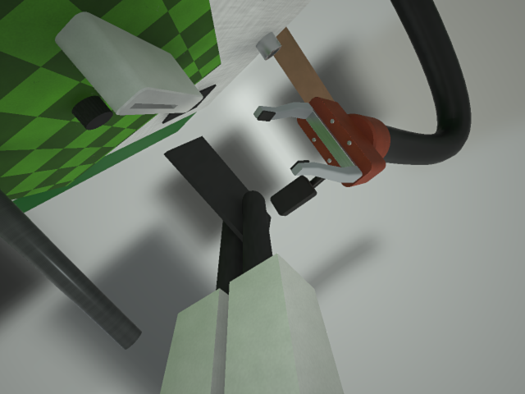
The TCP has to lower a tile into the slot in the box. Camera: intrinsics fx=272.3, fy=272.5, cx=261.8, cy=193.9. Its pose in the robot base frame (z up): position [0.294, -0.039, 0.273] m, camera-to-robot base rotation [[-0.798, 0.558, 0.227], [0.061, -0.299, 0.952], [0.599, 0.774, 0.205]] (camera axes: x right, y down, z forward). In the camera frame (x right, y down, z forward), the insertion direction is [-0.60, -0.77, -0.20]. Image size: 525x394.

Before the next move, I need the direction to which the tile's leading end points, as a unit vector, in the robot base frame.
[0.04, -0.01, -1.00]
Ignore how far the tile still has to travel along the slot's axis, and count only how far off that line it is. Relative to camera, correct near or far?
Far
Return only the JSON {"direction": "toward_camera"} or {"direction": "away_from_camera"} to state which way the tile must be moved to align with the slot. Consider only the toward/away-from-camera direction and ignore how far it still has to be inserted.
{"direction": "away_from_camera"}
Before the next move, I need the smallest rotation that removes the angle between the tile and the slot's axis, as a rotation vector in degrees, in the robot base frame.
[0, 2, 0]
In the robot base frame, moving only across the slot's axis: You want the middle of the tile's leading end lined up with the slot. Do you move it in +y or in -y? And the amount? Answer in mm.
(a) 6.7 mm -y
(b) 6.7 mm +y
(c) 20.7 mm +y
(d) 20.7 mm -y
b
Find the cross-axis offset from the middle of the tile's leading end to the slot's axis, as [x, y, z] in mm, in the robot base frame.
[1.5, 6.7, 0.0]
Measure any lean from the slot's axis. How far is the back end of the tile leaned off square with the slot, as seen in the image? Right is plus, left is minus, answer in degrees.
2°
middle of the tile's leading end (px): x=186, y=143
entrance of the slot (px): x=157, y=106
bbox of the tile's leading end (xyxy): [163, 135, 202, 154]
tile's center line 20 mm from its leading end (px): x=210, y=171
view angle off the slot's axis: 76°
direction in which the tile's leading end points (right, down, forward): [-0.63, -0.75, -0.20]
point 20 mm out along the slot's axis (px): x=181, y=135
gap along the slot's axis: 25.6 mm
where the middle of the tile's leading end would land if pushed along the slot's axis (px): x=154, y=104
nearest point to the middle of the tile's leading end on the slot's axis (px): x=187, y=143
